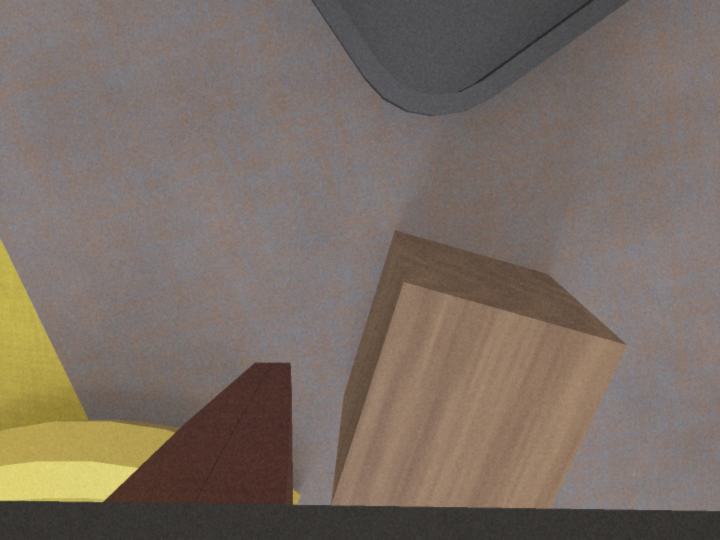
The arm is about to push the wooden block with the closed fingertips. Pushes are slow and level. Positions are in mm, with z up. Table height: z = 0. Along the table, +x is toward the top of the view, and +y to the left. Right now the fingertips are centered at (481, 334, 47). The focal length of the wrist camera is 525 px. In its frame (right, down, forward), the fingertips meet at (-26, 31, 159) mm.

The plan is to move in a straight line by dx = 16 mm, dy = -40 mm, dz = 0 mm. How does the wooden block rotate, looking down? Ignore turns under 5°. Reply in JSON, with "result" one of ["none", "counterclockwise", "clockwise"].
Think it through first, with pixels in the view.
The push goes from (274, 372) to (408, 323).
In the view, it goes mostly right.
The center of mass is at (453, 375). Projected to the push's height, it's at (460, 398).
The push's line passes above the center of mass.
Pushing right, above the center of mass, turns it clockwise.
Answer: {"result": "clockwise"}

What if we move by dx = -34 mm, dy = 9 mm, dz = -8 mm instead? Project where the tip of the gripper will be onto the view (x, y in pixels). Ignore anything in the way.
(256, 454)

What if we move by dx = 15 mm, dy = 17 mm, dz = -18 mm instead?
(229, 305)

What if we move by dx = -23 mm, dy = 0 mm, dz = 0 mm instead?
(277, 438)

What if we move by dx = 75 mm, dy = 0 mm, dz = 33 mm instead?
(226, 109)
